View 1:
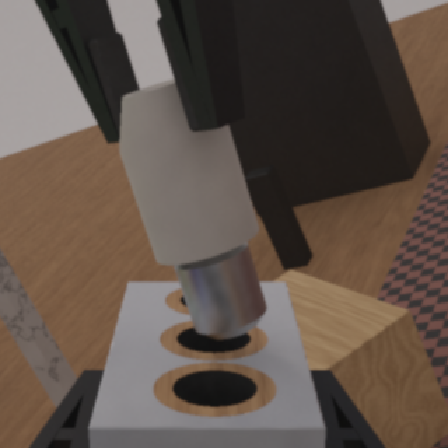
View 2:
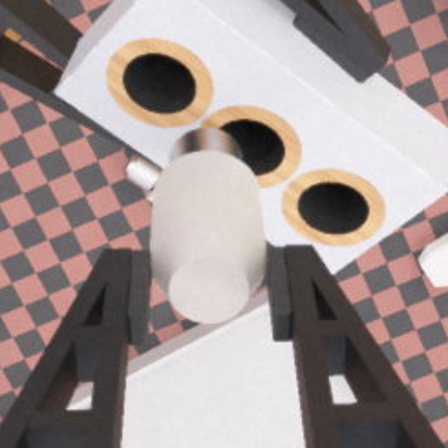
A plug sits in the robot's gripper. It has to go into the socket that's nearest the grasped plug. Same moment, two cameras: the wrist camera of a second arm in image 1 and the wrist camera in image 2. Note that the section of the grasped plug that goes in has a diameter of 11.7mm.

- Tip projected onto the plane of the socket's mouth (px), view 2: (210, 139)
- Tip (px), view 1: (233, 327)
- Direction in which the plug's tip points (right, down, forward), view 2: [-0.01, -0.46, 0.89]
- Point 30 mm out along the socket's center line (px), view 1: (214, 154)
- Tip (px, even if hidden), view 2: (205, 155)
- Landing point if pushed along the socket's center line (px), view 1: (233, 352)
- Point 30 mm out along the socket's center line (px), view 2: (215, 280)
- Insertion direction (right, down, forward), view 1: [0.00, 0.95, 0.32]
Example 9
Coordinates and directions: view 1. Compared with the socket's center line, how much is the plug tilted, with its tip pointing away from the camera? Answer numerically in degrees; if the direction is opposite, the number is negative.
-1
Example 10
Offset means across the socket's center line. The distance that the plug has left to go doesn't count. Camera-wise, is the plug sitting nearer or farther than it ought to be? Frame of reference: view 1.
nearer
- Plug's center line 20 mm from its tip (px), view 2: (207, 219)
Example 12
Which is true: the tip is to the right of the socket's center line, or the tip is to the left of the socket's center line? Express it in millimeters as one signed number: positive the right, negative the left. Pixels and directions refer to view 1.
+3.2
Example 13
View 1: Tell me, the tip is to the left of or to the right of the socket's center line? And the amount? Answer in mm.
3.2 mm right
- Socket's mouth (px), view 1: (213, 338)
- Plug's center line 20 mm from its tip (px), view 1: (195, 206)
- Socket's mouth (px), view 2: (248, 148)
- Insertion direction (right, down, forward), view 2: [0.19, -0.63, 0.75]
